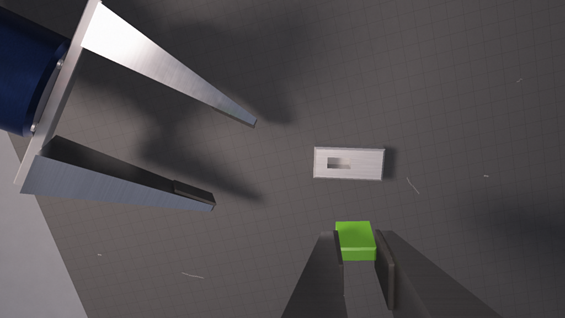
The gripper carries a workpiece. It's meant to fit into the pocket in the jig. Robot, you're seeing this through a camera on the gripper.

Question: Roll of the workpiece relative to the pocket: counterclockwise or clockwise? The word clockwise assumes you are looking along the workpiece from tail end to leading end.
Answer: counterclockwise
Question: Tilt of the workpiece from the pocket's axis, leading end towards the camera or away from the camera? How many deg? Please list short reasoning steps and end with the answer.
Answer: Leading end at (352, 226)
20 mm back along its center line: (357, 254)
If it were straight, that would be at (357, 247)
The difference has a component of 7.7 px away from the camera
At about 2.21 px/mm, that's 7.7 / 2.21 = 3.5 mm
Its tail end leans asin(3.5 / 20) = 10° that way, so its leading end points towards the camera
Answer: towards, 10°
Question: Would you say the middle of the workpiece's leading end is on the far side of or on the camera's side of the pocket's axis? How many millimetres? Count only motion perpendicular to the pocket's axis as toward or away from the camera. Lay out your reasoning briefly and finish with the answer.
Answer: Leading end at (352, 226), pocket at (339, 163)
Gap along the axis ≈ 84.2 mm
Pushed straight in, it lands at (338, 174)
Its miss has a component of 11.1 px away from the camera
Scale that way ≈ 1.38 px/mm
Offset = 11.1 / 1.38 = 8.0 mm
Answer: far side, 8.0 mm
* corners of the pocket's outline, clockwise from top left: (327, 157), (351, 158), (350, 169), (327, 168)
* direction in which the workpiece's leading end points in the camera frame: [0.07, -0.41, 0.91]
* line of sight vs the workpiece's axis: 36°
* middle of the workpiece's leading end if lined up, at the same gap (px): (352, 209)
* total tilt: 10°
